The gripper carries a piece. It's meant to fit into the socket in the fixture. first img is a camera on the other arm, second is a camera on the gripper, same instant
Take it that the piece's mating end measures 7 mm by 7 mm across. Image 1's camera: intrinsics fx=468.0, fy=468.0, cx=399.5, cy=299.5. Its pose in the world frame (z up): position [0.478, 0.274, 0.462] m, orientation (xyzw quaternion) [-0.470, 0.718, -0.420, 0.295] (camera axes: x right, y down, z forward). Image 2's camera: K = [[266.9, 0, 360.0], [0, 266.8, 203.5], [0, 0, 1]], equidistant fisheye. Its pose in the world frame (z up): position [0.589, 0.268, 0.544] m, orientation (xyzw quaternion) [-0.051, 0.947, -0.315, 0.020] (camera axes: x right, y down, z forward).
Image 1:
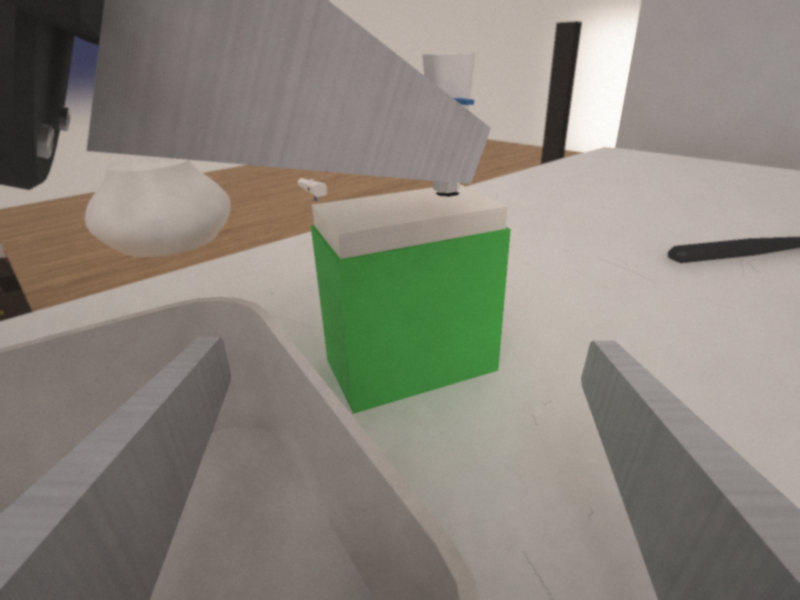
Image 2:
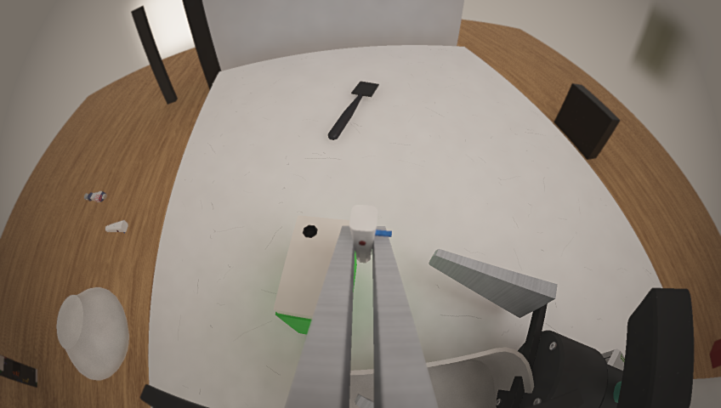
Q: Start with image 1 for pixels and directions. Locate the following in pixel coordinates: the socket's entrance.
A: [447, 193]

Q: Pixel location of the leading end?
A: [446, 189]

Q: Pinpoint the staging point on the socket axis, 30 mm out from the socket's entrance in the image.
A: [449, 104]

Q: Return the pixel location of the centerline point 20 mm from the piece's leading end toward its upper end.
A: [447, 113]

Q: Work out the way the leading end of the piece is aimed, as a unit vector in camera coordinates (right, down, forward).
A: [0.03, 0.88, 0.47]

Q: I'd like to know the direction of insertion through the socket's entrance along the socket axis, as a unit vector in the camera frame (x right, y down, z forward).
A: [0.03, 0.88, 0.47]

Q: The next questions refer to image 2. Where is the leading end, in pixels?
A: [363, 256]

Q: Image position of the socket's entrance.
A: [310, 231]

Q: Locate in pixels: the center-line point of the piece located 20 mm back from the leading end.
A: [363, 236]

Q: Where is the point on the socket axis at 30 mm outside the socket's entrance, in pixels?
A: [300, 198]

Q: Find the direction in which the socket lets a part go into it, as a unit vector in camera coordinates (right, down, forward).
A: [0.01, 0.60, 0.80]

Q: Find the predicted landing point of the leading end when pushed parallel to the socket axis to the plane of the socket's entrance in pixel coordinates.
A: [363, 265]

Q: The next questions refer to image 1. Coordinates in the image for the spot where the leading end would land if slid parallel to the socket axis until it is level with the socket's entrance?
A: [445, 227]

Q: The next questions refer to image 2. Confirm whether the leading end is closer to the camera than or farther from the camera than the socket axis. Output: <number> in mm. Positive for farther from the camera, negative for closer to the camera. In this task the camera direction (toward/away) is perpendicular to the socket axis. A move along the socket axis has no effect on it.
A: -26.9
